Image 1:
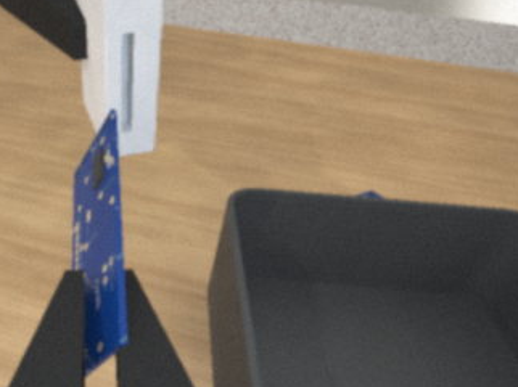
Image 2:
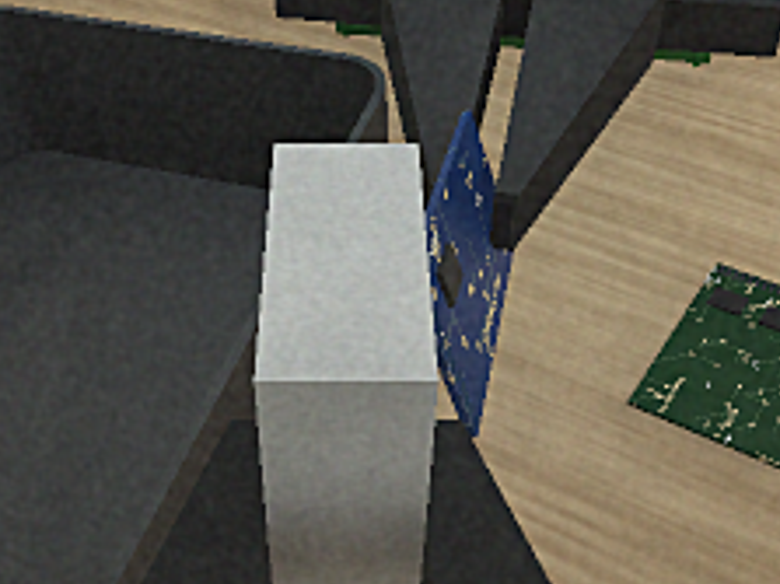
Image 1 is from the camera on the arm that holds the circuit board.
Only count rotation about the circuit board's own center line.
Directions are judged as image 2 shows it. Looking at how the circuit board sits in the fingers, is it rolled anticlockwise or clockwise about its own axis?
anticlockwise
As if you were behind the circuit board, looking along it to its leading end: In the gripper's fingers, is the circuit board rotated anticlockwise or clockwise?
clockwise
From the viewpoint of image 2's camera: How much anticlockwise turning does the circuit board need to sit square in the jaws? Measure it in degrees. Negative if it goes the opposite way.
-24
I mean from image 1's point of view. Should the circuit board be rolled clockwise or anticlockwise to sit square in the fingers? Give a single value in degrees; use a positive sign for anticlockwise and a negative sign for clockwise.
+24
